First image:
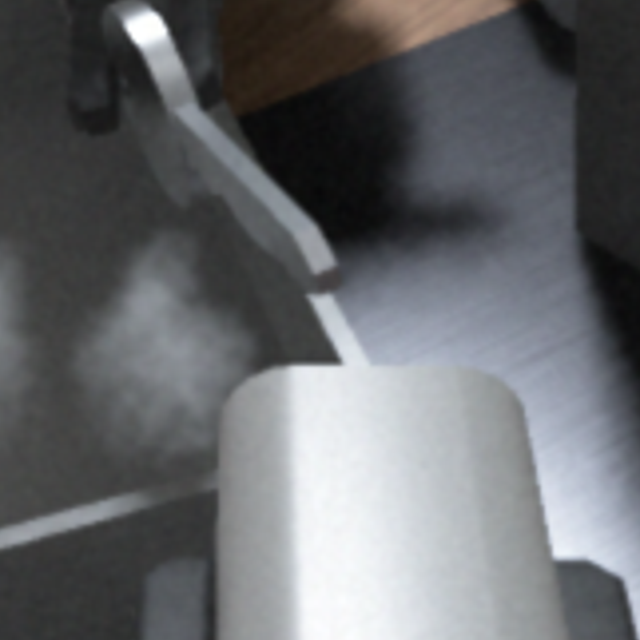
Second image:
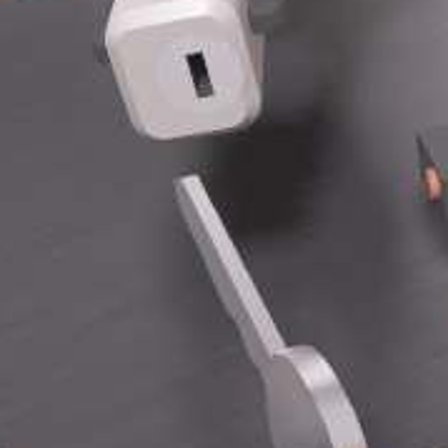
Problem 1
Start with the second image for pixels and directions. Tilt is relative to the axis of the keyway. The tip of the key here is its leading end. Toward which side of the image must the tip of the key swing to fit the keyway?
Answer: Right
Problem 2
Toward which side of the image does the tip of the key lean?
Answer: Left
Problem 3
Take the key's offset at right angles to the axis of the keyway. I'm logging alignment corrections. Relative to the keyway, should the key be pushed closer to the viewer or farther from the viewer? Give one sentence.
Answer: It should be pushed closer to the viewer.
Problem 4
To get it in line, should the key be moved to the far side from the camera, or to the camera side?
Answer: To the camera side, 2.4 mm.
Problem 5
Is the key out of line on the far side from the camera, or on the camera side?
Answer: On the far side from the camera, 2.4 mm.
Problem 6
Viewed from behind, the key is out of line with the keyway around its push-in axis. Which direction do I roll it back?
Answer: Counterclockwise
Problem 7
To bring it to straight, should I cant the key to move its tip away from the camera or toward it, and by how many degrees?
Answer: Tip away from the camera, 3°
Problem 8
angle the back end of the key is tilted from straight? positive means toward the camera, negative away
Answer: -3°
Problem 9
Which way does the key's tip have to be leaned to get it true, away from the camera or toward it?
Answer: Away
